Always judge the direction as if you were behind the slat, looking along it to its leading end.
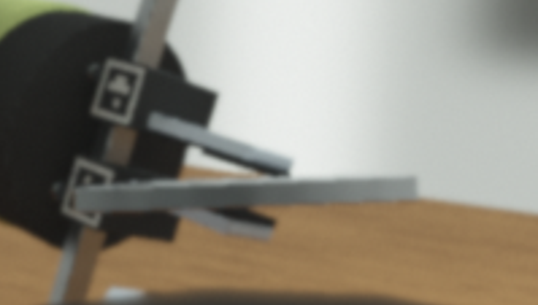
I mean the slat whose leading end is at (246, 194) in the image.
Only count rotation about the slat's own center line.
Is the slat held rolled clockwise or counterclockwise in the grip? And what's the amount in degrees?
20° clockwise

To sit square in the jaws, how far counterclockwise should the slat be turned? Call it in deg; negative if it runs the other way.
20
